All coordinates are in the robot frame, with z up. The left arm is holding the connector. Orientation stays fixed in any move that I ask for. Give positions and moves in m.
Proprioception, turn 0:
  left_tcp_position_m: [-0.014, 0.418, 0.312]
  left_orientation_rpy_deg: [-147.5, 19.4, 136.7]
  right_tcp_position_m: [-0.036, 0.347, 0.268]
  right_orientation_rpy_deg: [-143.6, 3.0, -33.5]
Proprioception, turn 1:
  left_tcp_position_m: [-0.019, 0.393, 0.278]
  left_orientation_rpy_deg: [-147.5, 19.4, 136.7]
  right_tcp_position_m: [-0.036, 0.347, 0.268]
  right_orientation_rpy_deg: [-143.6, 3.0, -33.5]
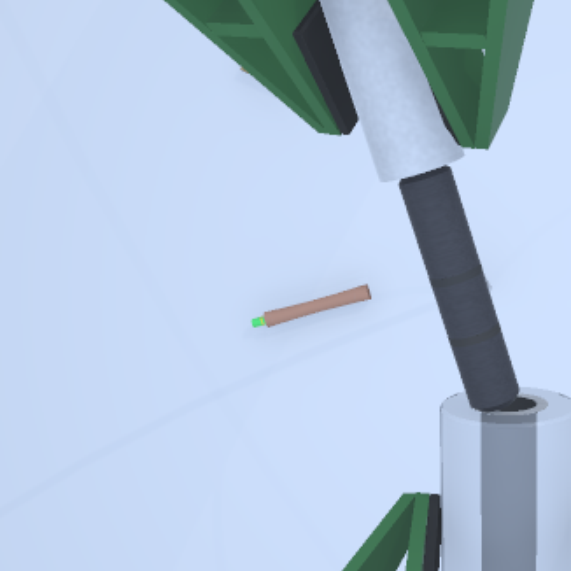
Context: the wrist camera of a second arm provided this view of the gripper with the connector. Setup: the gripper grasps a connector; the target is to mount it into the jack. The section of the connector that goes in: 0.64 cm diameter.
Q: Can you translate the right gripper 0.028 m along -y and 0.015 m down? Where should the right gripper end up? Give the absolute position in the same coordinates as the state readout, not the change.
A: [-0.036, 0.319, 0.253]
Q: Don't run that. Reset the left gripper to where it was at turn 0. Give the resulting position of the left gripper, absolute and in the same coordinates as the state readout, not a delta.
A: [-0.014, 0.418, 0.312]
